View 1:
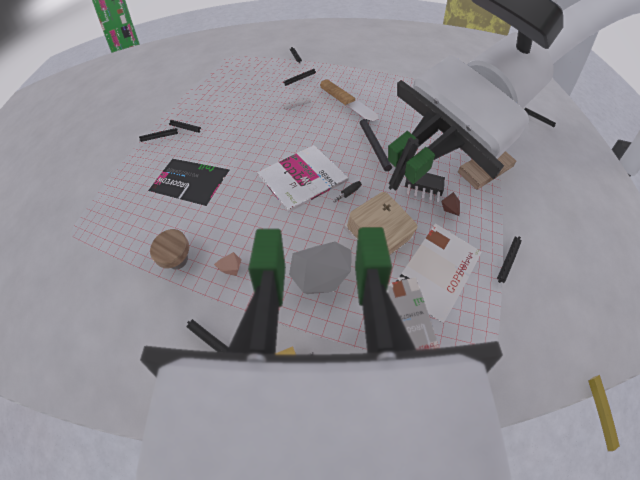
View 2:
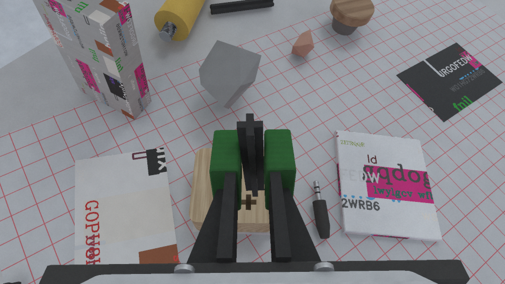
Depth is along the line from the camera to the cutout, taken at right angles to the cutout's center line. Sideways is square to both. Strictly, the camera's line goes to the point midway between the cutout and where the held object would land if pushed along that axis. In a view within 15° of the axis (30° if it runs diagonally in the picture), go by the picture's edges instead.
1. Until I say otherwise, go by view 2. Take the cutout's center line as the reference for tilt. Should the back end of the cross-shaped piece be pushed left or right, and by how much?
Right, 3°

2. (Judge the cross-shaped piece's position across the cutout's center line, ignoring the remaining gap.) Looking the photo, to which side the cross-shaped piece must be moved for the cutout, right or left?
Left

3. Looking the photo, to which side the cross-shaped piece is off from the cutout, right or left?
Right

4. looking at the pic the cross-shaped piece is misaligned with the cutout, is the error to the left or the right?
to the right

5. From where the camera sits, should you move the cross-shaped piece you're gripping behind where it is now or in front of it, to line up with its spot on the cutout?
Behind
